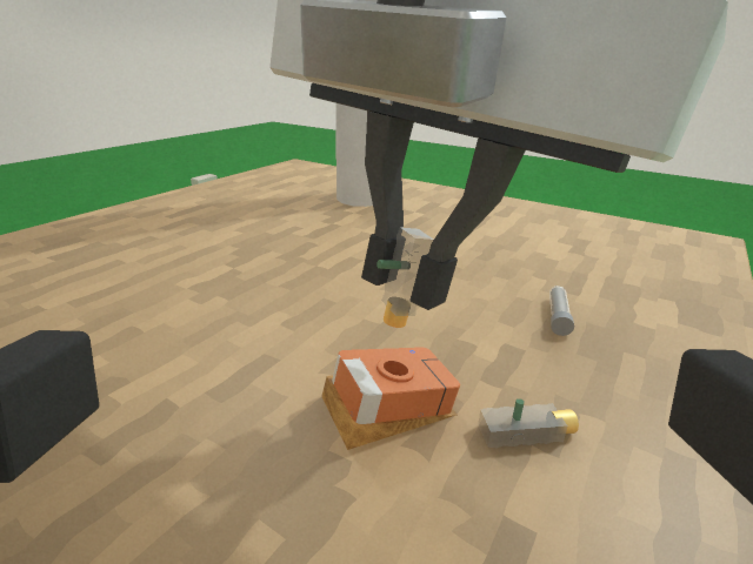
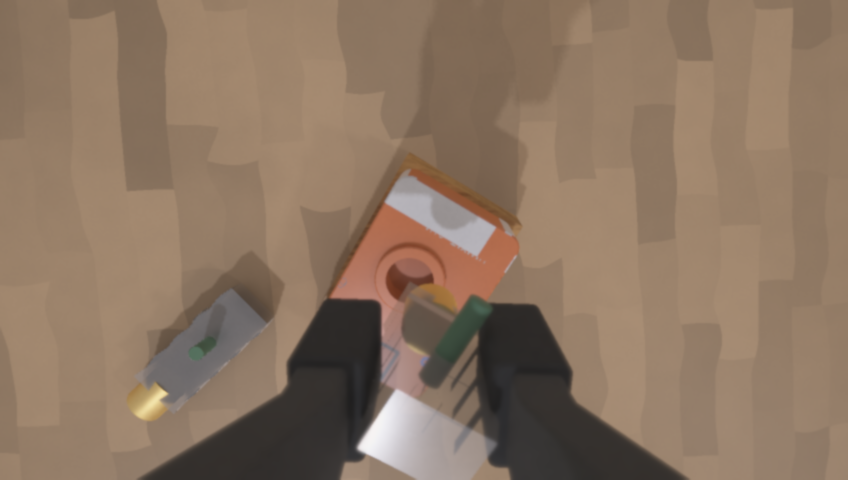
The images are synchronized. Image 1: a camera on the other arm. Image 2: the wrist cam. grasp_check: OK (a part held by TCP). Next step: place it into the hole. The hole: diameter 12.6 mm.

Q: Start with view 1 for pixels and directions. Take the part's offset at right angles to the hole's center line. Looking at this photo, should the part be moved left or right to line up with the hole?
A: It should be moved right.
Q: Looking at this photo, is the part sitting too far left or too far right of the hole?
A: It's sitting too far left.
